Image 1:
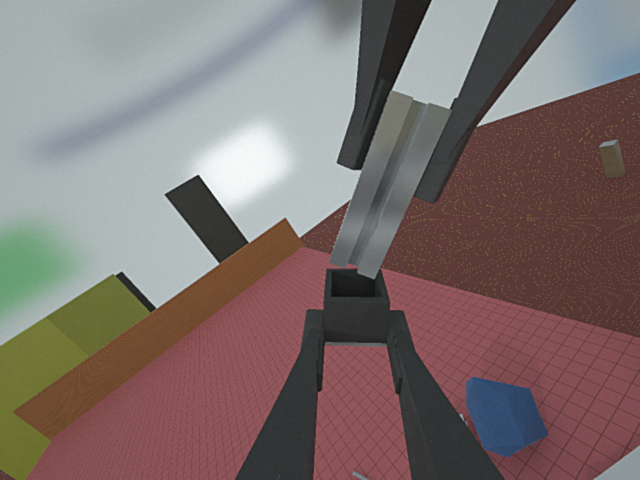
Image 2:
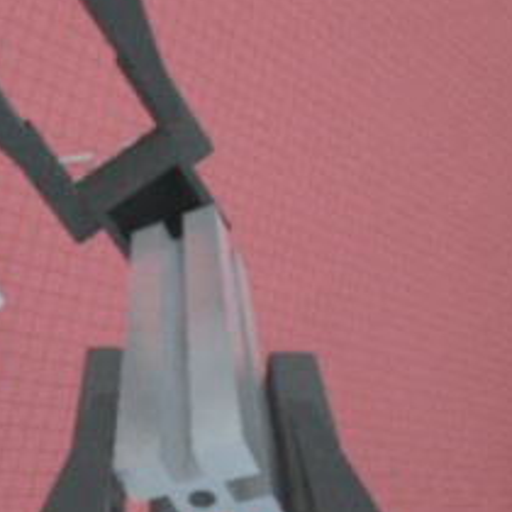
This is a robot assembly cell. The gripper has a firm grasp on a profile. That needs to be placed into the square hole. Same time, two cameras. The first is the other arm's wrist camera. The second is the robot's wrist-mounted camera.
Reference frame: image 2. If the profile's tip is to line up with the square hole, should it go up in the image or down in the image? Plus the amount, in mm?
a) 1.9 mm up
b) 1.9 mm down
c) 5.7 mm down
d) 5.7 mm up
d
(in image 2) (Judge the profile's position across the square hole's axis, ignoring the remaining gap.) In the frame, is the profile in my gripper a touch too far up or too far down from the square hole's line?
down
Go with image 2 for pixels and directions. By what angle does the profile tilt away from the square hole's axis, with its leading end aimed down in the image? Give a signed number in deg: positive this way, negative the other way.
-9.8
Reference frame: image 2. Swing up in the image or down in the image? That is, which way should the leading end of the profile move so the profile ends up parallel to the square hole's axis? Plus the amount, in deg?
Down, 9.8°
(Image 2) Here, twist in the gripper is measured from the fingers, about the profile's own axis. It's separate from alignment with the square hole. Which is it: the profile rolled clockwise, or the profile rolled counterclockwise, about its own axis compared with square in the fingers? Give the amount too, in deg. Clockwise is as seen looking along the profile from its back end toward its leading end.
Counterclockwise, 23.7°
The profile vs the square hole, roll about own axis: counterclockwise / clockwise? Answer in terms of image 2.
Clockwise
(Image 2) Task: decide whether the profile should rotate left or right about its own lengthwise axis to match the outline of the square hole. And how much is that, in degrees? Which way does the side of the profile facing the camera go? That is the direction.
Left, 6.6°
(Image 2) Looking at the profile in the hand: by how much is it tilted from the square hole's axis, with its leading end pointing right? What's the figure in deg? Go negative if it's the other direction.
16.0
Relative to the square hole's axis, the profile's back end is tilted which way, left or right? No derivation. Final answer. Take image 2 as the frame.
Left
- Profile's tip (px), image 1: [353, 260]
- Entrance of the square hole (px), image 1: [354, 283]
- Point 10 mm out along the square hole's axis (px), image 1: [355, 262]
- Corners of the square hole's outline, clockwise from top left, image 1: [331, 271], [376, 271], [382, 297], [330, 296]
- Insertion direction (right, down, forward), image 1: [0.03, 0.91, 0.40]
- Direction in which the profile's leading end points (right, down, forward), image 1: [-0.29, 0.86, 0.41]
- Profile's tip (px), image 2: [189, 252]
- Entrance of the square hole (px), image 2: [163, 220]
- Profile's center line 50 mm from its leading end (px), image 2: [198, 418]
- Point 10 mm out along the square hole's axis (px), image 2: [175, 236]
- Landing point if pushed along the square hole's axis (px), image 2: [180, 240]
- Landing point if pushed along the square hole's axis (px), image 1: [352, 274]
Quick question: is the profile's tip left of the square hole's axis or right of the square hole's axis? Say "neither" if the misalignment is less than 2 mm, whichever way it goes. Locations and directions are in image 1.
neither
